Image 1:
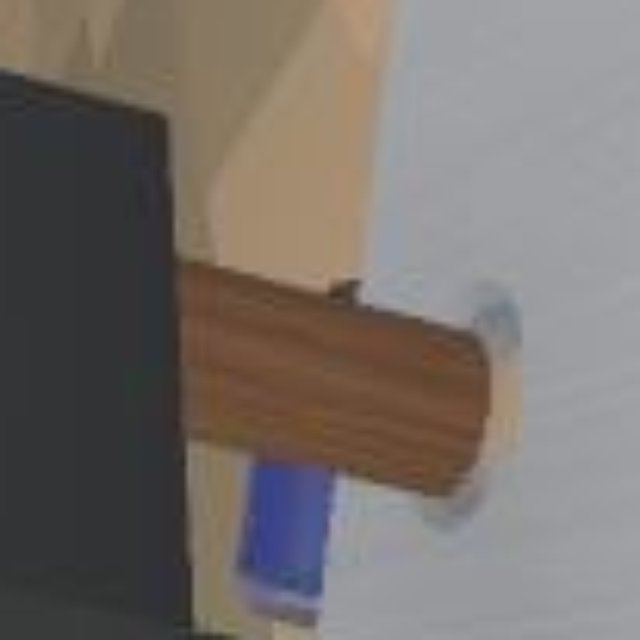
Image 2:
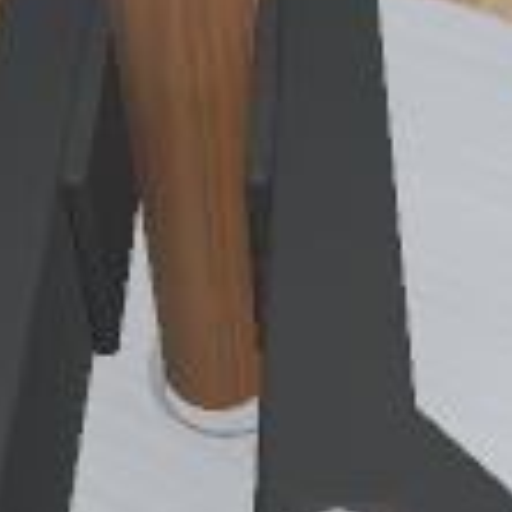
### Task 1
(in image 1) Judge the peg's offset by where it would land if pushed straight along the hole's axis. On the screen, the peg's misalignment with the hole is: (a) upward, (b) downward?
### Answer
(b) downward
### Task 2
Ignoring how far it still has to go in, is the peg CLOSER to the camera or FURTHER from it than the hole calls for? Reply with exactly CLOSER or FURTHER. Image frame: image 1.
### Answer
FURTHER
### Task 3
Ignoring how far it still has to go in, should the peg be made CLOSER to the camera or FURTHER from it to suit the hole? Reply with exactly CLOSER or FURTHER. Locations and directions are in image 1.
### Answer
CLOSER
